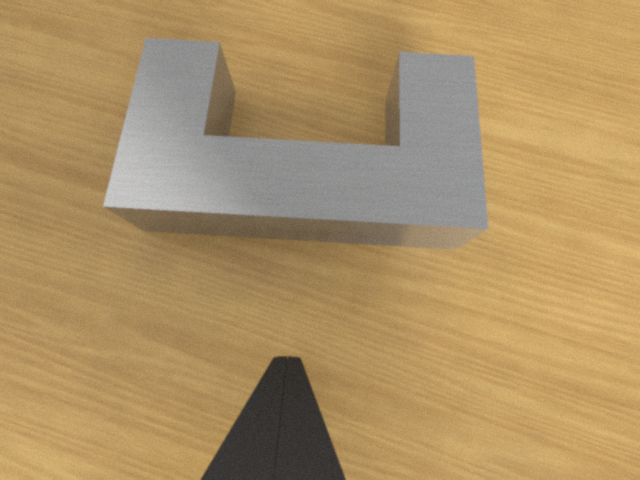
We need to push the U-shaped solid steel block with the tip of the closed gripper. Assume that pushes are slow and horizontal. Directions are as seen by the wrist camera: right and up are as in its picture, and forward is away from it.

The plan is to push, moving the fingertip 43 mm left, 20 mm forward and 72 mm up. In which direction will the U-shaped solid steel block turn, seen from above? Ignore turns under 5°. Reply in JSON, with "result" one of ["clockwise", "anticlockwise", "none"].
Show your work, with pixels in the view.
The push goes from (287, 360) to (186, 167).
In the view, it goes mostly up.
The center of mass is at (302, 161). Projected to the push's height, it's at (303, 165).
The push's line passes left of the center of mass.
Pushing up, left of the center of mass, turns it clockwise.
Answer: {"result": "clockwise"}

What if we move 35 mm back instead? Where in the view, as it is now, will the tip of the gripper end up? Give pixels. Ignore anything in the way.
(274, 411)
